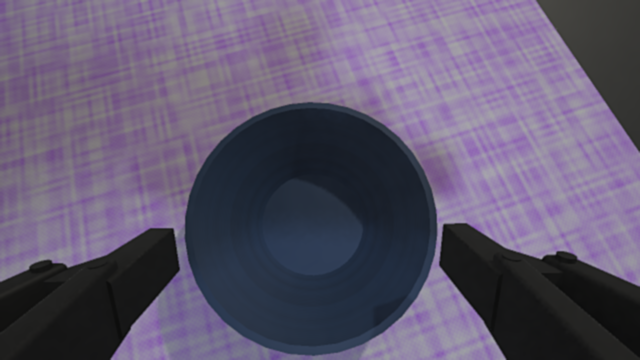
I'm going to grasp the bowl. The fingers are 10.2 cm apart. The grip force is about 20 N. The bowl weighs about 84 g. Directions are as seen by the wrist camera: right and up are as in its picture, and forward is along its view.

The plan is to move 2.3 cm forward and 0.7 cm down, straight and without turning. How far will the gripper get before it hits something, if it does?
About 1.9 cm

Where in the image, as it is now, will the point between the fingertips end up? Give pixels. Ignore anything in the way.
[311, 249]

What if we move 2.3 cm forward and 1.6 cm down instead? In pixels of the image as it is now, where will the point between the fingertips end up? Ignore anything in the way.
[311, 269]

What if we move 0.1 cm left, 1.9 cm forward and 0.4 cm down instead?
[308, 247]

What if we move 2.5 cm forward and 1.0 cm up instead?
[311, 215]

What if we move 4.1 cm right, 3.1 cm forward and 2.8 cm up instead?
[395, 176]

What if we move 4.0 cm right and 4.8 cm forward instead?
[385, 227]

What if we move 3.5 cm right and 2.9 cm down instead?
[401, 321]
